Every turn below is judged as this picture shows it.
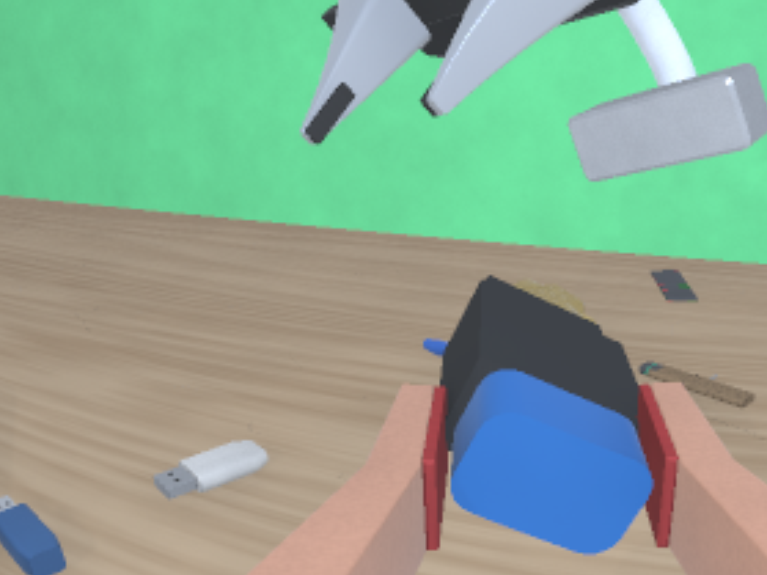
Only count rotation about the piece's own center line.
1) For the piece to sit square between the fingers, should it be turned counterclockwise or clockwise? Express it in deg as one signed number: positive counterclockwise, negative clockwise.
26

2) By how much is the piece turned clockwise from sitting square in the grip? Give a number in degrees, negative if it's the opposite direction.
26
